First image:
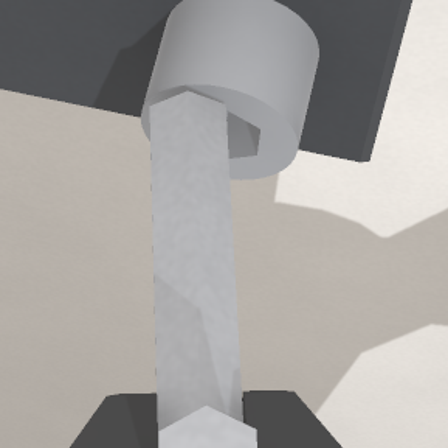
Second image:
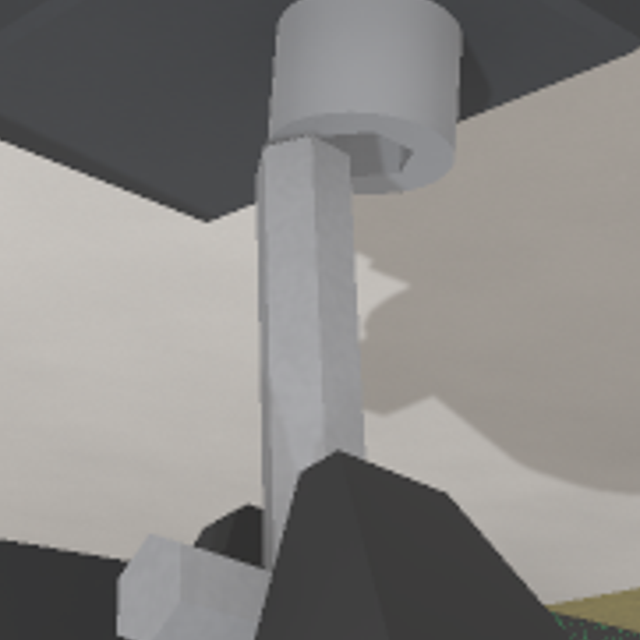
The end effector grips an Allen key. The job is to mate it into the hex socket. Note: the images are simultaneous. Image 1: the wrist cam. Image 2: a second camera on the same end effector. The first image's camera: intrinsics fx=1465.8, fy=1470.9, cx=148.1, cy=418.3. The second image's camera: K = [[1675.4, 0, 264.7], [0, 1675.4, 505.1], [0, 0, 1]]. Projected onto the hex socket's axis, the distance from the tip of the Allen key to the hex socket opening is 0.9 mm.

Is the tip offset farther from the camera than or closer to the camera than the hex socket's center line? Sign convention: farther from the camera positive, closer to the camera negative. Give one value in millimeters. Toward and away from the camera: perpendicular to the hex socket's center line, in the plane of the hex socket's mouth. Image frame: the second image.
-0.2
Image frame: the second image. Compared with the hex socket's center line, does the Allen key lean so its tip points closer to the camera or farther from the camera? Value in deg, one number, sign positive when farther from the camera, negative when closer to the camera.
+14
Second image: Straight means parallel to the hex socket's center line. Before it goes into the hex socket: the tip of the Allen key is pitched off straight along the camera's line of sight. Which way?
Away from the lens
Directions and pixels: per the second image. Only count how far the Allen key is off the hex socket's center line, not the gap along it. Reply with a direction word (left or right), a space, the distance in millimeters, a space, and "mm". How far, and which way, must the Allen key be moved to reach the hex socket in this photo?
right 4.2 mm
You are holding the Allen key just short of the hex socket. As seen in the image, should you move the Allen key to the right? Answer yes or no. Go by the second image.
Yes
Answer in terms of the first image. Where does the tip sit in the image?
(187, 115)
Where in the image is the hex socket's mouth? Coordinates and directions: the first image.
(218, 134)
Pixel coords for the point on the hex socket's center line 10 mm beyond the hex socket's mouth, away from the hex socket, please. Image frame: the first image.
(192, 236)
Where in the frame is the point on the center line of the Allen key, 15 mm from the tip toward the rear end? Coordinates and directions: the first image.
(193, 269)
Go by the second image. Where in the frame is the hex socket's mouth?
(360, 155)
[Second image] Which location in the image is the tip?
(302, 162)
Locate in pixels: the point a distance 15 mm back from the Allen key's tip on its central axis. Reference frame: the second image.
(308, 338)
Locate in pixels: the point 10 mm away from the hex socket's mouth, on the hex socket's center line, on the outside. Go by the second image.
(351, 285)
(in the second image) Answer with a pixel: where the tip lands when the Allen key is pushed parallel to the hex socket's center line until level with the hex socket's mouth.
(303, 150)
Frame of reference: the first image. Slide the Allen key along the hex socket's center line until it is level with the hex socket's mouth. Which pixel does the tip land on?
(189, 105)
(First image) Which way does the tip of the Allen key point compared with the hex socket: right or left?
Left
